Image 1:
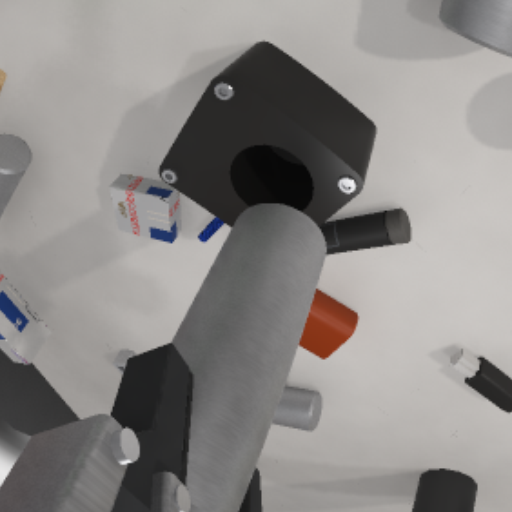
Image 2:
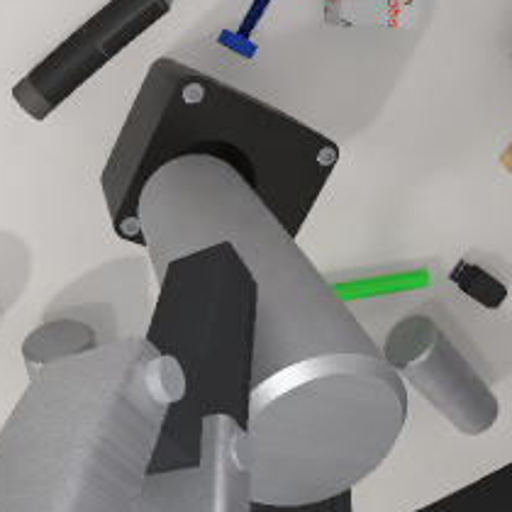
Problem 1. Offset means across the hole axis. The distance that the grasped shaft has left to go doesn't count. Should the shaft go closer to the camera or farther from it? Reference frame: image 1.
Closer
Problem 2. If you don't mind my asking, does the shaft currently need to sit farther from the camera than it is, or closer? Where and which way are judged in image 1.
closer
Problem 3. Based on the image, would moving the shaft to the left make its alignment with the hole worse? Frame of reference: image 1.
No
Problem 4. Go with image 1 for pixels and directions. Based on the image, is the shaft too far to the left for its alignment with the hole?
No
